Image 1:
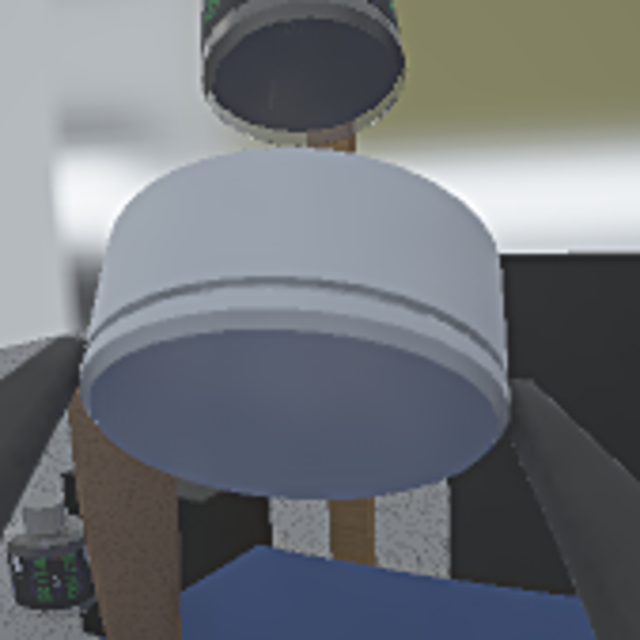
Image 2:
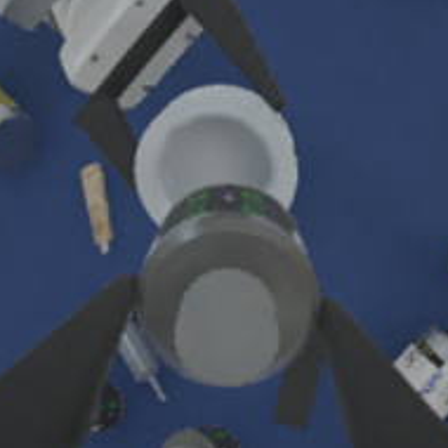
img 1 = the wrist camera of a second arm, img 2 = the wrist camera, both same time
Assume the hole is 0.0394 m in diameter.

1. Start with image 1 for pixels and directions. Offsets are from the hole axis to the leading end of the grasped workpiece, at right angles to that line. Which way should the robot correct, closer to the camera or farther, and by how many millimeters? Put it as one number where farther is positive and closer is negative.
-10.1 mm

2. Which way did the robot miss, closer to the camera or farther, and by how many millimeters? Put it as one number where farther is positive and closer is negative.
+10.1 mm

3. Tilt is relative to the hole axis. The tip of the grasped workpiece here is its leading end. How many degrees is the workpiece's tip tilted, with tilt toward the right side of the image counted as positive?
7°

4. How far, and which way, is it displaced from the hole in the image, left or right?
1.8 mm left
